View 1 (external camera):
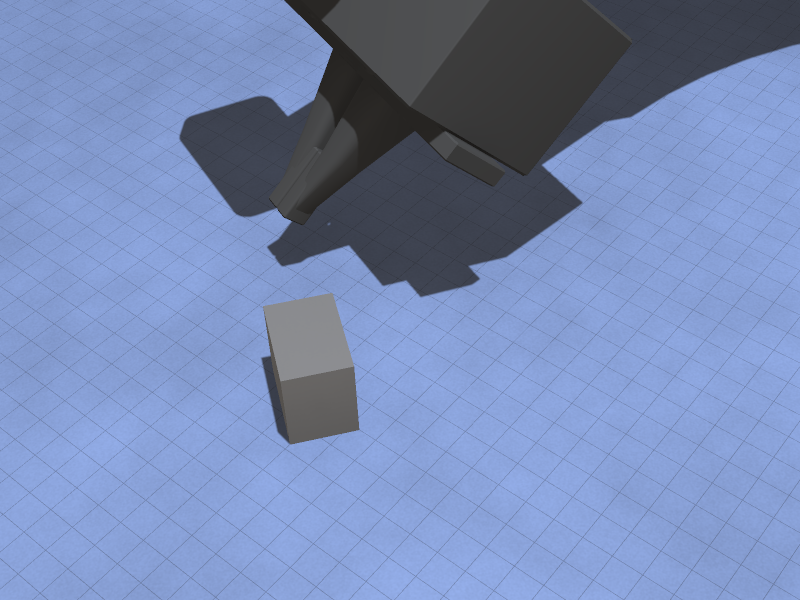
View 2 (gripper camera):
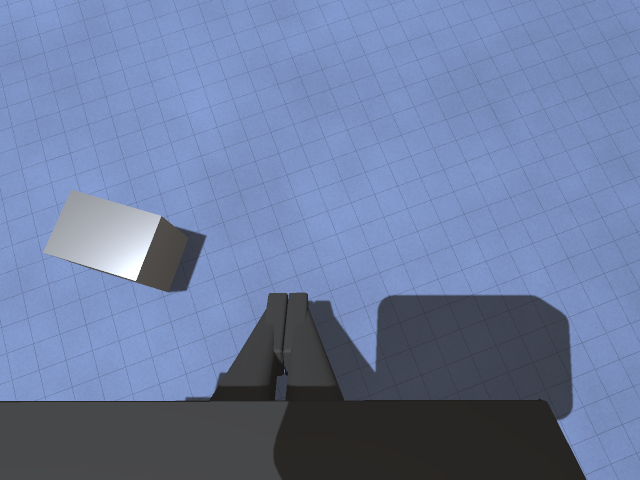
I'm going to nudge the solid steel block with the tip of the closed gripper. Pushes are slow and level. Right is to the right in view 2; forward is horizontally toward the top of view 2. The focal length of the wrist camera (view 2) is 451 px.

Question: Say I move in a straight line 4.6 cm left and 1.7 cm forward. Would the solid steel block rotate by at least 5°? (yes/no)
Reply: no

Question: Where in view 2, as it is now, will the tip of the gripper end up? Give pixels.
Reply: [138, 248]

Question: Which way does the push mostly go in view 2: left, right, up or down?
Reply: left

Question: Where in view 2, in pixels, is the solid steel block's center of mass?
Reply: [123, 244]

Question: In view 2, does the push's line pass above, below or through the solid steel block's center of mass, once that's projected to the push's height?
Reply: Through it
